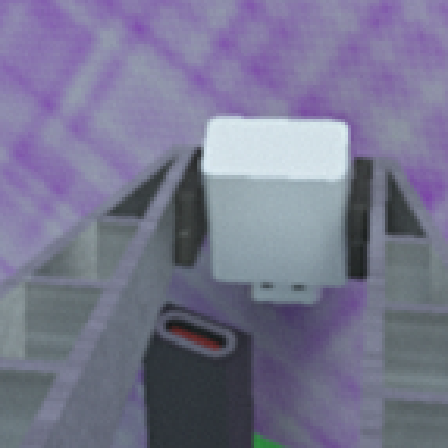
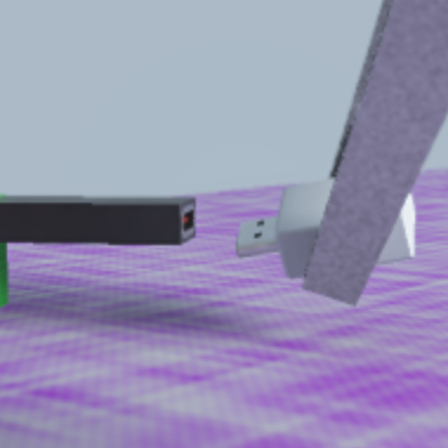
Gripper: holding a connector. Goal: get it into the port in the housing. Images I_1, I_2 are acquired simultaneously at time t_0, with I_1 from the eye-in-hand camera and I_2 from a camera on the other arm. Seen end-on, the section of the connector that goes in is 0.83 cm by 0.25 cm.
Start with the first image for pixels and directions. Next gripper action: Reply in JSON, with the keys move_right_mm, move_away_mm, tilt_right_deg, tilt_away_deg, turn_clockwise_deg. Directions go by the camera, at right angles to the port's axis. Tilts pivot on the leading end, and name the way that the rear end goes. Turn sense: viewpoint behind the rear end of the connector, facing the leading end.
{"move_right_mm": -10.8, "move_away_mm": 4.6, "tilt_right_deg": 3, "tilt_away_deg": 11, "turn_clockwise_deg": 23}
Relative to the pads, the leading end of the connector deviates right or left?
right
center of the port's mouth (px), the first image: (195, 333)
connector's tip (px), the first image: (285, 294)
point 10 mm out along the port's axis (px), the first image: (192, 271)
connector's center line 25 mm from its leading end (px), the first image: (275, 149)
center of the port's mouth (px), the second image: (188, 220)
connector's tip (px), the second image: (239, 240)
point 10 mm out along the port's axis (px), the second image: (250, 221)
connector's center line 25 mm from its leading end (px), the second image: (406, 211)
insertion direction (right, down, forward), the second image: [-0.99, -0.01, 0.17]
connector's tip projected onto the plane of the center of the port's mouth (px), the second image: (172, 239)
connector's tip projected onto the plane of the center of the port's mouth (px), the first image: (285, 359)
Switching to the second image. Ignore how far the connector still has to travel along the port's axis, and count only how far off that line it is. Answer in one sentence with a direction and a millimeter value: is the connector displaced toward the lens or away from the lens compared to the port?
It is displaced 11.4 mm toward the lens.
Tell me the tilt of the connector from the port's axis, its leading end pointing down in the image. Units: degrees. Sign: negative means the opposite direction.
10
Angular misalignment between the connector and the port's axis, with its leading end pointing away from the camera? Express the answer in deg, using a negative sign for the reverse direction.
4
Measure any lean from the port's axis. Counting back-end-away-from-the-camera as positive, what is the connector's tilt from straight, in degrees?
-4 degrees
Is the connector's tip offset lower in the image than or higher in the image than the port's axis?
lower
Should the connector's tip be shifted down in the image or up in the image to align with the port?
up
